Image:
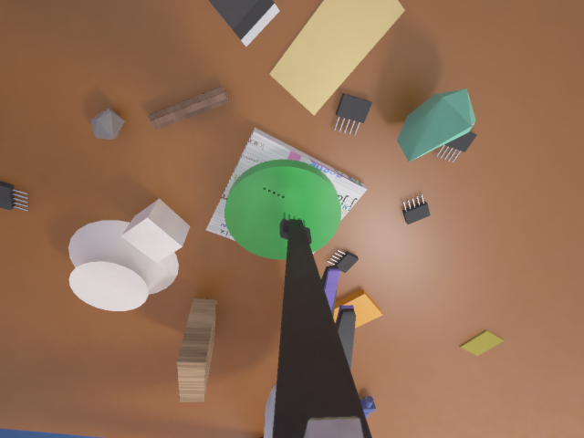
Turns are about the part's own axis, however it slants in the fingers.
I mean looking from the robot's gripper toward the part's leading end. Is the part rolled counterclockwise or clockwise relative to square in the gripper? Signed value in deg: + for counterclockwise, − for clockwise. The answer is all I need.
-25

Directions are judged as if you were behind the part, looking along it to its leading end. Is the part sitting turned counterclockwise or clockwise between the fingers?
clockwise

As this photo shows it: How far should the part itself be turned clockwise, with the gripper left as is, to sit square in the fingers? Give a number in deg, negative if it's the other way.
-25

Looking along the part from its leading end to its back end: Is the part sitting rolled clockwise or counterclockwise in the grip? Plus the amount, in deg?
25° counterclockwise
